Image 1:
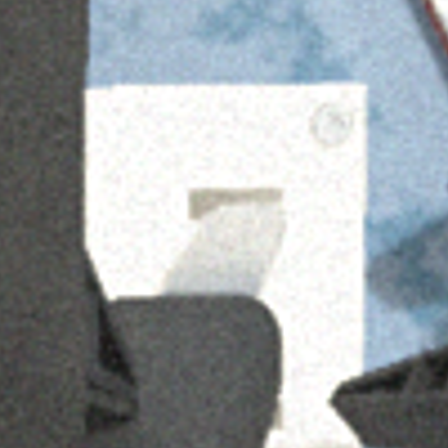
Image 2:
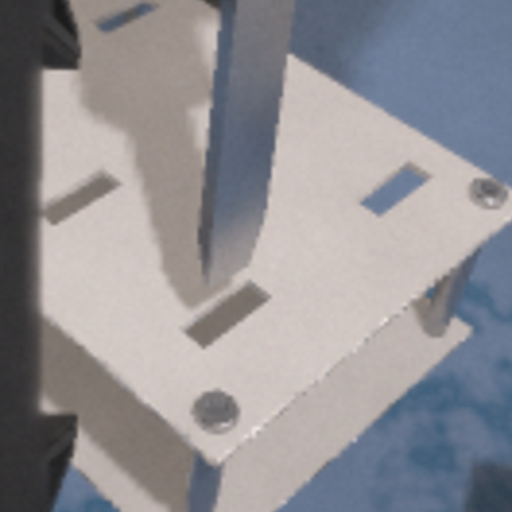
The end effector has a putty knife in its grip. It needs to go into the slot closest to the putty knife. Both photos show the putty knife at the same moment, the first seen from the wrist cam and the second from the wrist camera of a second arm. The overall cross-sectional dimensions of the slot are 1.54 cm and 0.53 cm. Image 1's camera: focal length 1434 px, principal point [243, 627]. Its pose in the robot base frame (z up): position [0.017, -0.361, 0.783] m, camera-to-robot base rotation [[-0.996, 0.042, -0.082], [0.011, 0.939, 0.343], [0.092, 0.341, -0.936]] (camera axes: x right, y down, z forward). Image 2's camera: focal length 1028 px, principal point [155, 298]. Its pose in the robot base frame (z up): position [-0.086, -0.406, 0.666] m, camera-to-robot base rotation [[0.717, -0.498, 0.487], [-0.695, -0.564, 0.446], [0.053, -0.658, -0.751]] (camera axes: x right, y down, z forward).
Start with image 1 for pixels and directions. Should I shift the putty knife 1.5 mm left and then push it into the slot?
Not yet. Tilt the putty knife's back end 13 deg right and 12 deg toward the top of the picture, pivoting on its tip. Roll it 3 deg clockwise, as seen from its back end. Then make that move, and slide it straight in.
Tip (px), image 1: [252, 208]
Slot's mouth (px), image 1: [237, 204]
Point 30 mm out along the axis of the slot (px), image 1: [256, 218]
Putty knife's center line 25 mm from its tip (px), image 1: [229, 259]
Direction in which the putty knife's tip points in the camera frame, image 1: [0.13, -0.53, 0.84]
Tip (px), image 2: [226, 275]
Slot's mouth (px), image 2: [226, 312]
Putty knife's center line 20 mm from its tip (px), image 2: [242, 145]
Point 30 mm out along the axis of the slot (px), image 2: [250, 162]
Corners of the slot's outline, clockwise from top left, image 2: [178, 328], [247, 278], [273, 297], [203, 349]
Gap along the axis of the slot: 9.5 mm
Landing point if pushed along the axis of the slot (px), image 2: [220, 317]
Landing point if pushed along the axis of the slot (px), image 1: [246, 204]
